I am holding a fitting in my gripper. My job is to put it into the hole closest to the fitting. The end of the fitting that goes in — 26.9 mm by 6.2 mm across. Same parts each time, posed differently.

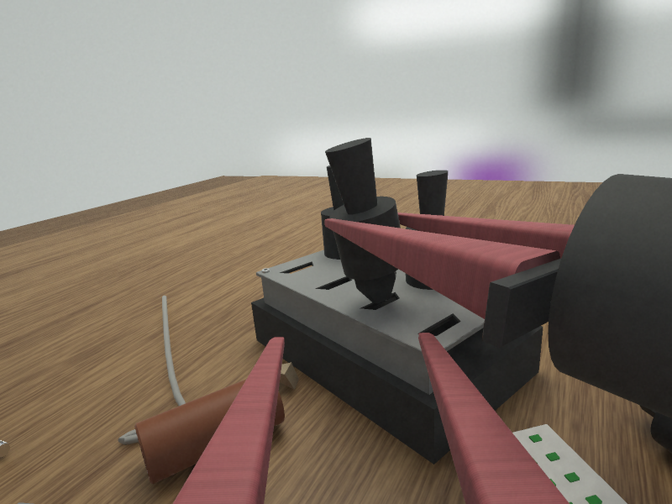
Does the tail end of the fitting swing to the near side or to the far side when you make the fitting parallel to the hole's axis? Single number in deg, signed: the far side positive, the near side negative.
7

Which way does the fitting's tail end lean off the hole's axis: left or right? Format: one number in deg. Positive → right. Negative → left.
-9

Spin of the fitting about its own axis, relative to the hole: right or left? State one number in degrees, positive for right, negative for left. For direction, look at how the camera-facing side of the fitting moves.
-21
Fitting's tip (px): (382, 300)

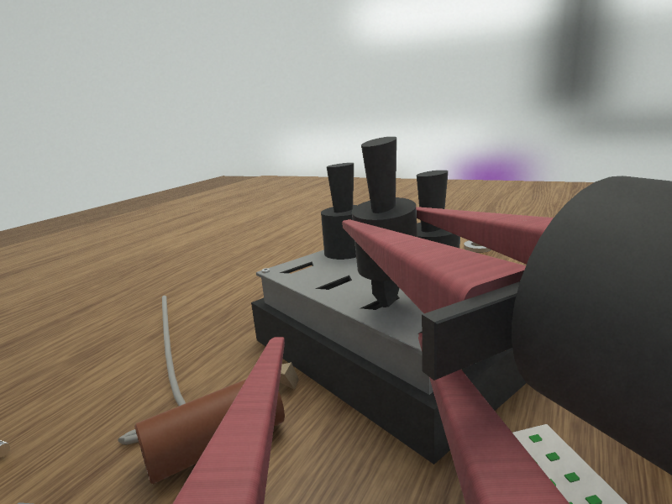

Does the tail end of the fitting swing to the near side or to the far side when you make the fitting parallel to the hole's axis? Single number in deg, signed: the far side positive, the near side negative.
5

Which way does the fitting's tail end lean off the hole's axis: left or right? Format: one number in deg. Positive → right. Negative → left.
-2

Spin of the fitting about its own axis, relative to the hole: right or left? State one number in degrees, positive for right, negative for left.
12
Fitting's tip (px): (390, 303)

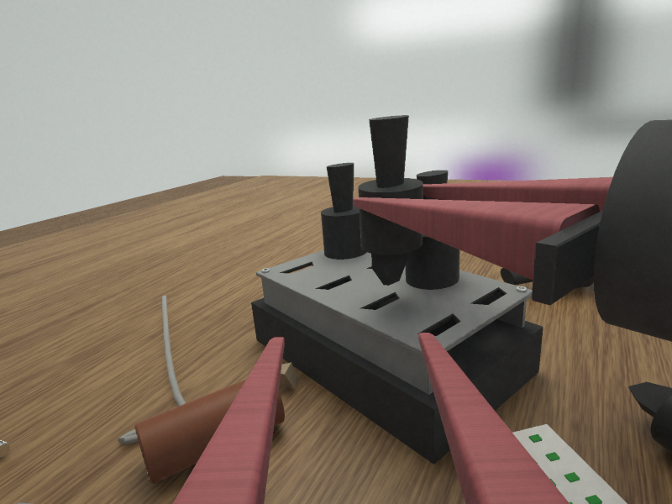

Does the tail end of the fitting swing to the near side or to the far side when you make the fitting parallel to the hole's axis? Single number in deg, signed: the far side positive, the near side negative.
2

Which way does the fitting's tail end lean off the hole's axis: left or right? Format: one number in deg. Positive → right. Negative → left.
0

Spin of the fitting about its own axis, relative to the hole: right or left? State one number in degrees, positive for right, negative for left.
-3
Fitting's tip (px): (392, 282)

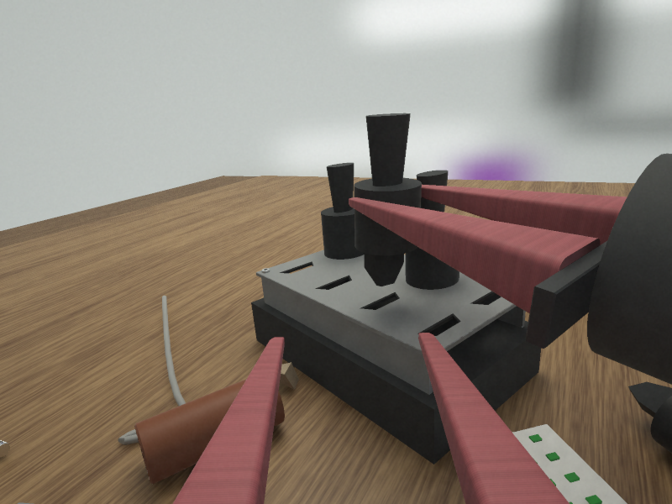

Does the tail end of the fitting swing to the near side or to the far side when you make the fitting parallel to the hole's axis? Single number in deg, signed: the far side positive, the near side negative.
2

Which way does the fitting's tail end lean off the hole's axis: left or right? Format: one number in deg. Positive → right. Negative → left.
2

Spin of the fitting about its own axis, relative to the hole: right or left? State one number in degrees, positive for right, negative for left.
-13
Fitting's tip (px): (386, 284)
